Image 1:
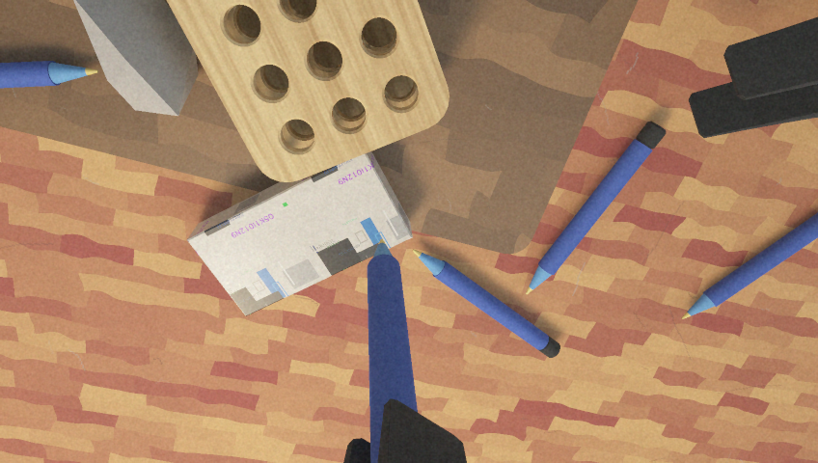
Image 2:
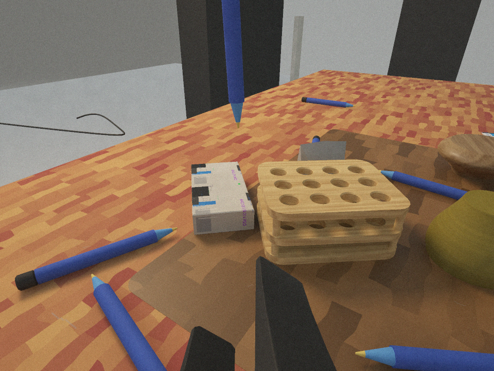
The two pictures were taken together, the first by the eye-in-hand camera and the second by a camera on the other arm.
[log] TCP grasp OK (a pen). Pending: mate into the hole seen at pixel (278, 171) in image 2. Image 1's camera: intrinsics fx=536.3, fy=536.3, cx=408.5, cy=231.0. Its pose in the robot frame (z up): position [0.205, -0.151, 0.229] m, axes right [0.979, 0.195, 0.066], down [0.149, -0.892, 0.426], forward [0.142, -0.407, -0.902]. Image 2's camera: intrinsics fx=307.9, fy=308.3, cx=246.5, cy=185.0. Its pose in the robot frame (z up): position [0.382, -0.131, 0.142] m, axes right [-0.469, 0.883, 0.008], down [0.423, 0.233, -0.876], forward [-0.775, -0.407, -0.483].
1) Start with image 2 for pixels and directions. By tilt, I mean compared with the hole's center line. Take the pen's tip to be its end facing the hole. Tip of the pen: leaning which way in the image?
Right

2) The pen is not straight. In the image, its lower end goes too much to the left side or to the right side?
right

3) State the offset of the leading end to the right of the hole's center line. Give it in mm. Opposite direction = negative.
-28.5

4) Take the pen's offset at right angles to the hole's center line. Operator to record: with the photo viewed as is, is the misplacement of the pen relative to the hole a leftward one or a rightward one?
Leftward

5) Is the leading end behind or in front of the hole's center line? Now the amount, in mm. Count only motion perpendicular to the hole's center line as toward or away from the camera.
In front, 22.6 mm

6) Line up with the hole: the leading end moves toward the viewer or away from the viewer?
Away
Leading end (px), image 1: (381, 240)
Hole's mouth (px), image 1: (297, 136)
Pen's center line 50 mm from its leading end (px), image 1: (389, 347)
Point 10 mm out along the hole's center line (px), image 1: (293, 144)
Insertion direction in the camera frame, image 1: [-0.07, -0.43, 0.90]
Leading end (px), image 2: (238, 128)
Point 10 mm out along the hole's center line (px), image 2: (279, 159)
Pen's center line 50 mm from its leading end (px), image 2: (232, 39)
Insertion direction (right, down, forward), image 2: [-0.01, 0.88, 0.48]
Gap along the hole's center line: 40.4 mm
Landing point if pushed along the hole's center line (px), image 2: (238, 184)
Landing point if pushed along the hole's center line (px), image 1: (379, 193)

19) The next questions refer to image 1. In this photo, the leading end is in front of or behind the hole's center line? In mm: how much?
Behind, 15.9 mm

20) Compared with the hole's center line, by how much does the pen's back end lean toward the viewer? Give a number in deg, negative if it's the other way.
-3
